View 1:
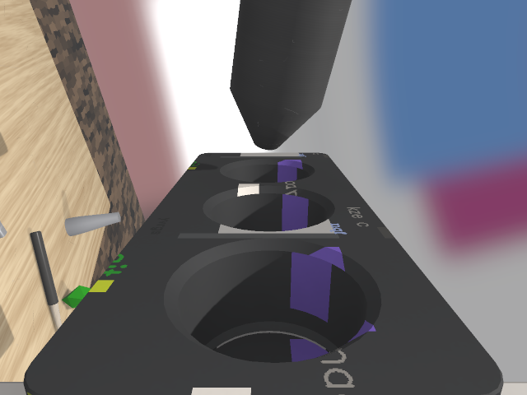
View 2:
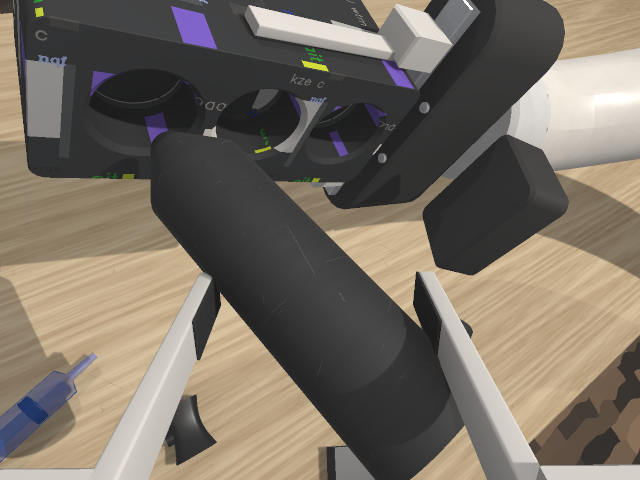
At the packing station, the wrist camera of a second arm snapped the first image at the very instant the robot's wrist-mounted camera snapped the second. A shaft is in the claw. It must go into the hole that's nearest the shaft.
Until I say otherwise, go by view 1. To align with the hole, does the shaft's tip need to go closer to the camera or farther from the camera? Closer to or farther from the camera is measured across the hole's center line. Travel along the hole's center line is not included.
Farther
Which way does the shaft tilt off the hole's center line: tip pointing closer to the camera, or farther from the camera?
Farther
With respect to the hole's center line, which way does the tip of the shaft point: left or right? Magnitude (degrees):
Left, 10 degrees
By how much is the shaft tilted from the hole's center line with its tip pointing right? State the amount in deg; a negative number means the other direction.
-10
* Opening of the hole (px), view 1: [267, 169]
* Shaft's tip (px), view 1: [266, 143]
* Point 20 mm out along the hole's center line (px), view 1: [267, 116]
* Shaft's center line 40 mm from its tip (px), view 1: [289, 27]
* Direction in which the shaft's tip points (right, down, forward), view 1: [-0.17, 0.78, 0.60]
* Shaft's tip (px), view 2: [164, 143]
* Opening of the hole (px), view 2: [147, 116]
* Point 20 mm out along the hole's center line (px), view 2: [160, 166]
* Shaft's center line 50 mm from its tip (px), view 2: [265, 254]
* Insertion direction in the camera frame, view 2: [-0.36, -0.84, 0.41]
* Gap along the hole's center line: 10.7 mm
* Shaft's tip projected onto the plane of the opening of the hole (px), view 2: [157, 118]
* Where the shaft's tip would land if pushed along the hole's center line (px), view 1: [266, 171]
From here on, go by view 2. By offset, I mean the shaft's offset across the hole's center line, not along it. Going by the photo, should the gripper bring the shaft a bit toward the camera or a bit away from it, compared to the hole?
A bit toward the camera, 1.6 mm.
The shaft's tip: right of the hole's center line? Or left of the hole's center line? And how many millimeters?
Right, 2.9 mm
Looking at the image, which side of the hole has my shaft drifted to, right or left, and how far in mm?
Right, 2.9 mm
